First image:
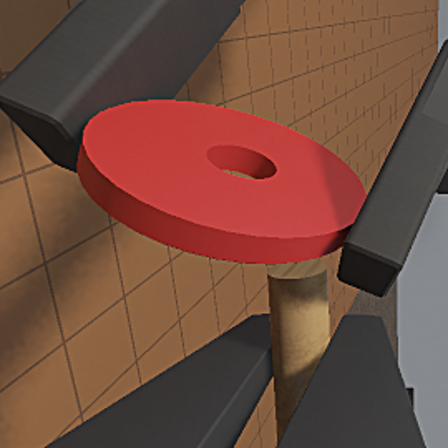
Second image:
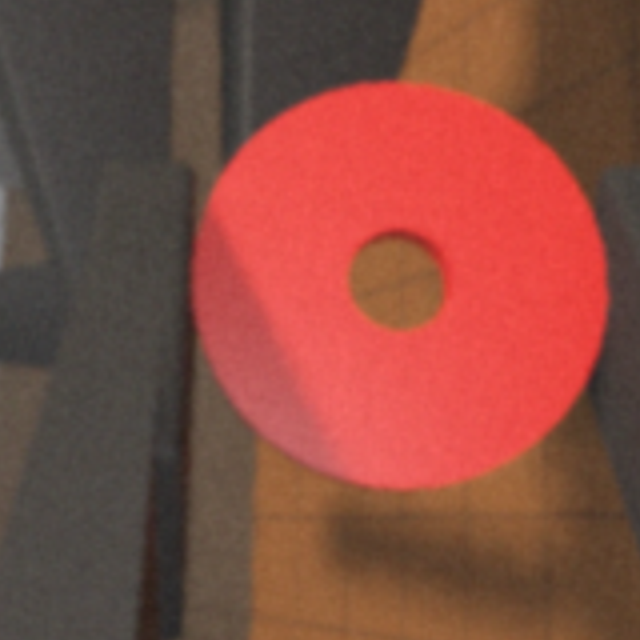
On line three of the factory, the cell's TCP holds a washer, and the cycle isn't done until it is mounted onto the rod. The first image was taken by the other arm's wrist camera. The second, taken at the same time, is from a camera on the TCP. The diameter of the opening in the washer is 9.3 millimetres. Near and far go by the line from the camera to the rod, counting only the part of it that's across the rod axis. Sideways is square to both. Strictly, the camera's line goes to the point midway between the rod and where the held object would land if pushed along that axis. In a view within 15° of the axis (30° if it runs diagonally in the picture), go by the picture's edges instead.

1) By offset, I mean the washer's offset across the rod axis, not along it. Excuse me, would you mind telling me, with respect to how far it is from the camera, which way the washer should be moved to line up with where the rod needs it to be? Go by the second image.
Nearer the camera
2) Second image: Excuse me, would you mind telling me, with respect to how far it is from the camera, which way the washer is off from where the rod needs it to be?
Too far from the camera
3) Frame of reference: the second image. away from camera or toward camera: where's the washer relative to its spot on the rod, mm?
away from camera, 8 mm
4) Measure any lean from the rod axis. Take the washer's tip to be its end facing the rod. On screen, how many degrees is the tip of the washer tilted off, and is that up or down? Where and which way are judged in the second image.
11.6°, down
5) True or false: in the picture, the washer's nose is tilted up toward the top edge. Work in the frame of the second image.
False
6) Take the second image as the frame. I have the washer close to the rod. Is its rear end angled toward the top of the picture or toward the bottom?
Top
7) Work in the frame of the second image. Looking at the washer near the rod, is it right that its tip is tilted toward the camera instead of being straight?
No
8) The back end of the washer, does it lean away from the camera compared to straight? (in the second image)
No
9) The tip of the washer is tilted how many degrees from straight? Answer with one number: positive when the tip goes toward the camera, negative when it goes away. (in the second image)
-23.4°
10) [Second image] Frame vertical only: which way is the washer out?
Toward the top
